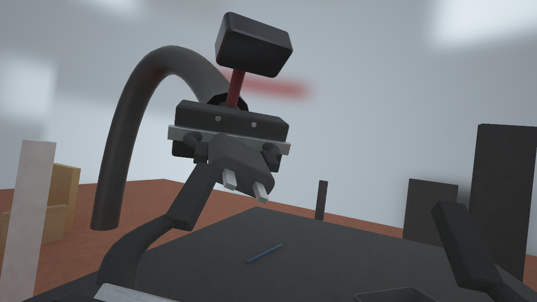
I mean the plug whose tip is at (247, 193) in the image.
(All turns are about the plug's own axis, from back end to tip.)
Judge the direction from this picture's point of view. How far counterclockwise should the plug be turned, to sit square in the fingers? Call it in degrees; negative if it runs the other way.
20
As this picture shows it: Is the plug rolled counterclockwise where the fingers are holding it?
No
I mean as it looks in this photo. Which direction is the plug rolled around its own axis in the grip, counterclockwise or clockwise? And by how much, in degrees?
Clockwise, 20°
